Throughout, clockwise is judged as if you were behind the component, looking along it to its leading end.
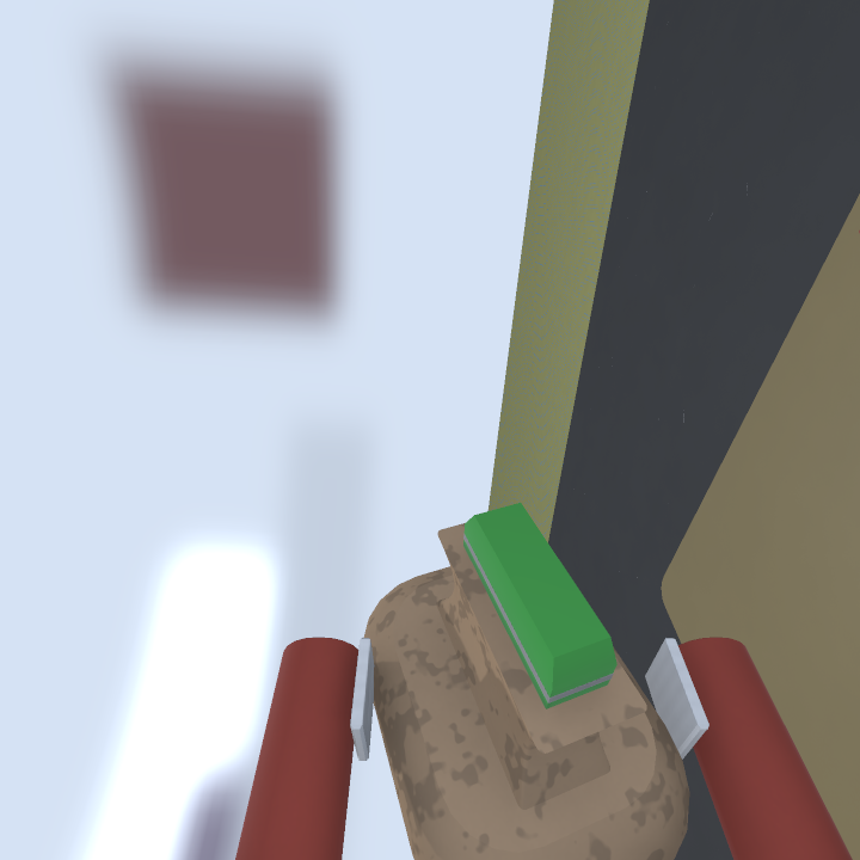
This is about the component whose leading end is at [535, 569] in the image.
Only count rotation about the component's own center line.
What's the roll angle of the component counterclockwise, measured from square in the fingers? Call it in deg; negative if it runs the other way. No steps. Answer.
-19
